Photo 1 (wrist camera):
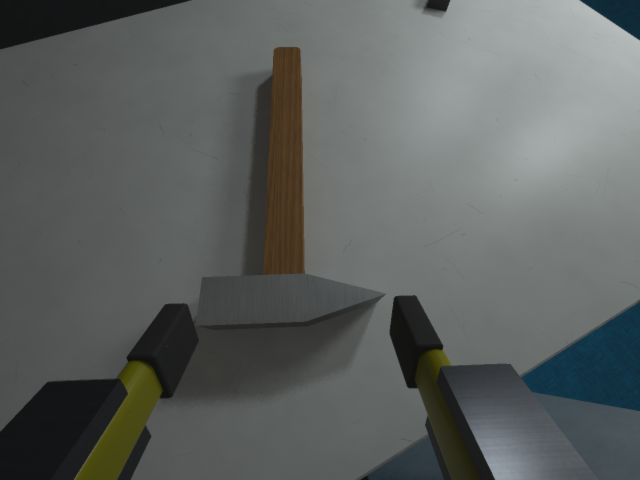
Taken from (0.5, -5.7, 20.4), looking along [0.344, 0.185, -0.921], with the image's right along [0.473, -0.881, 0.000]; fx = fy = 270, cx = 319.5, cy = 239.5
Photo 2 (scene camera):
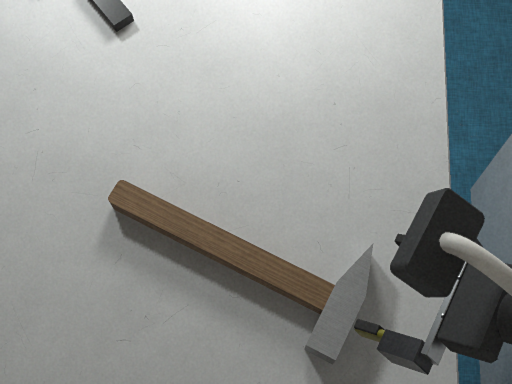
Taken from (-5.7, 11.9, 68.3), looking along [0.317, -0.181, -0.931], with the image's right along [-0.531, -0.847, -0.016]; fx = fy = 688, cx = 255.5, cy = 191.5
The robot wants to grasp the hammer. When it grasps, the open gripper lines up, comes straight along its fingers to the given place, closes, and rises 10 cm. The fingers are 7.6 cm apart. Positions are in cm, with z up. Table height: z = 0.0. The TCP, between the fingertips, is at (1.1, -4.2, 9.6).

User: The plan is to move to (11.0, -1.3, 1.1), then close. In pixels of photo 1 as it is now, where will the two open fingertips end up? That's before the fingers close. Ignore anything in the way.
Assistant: (287, 206) and (379, 203)

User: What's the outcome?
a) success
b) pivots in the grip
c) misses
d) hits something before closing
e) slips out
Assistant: d

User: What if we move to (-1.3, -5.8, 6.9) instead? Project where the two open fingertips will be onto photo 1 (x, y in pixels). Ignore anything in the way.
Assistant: (215, 398) and (389, 392)

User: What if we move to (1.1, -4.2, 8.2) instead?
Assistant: (208, 326) and (383, 320)

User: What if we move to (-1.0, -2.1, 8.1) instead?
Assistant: (139, 348) and (318, 341)

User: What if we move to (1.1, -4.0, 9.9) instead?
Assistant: (186, 319) and (388, 312)

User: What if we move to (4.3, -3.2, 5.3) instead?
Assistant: (248, 272) and (379, 268)

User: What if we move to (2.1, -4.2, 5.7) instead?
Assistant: (237, 314) and (379, 309)

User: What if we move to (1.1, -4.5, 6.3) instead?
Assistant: (228, 333) and (381, 328)

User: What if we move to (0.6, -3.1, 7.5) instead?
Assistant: (189, 327) and (355, 321)
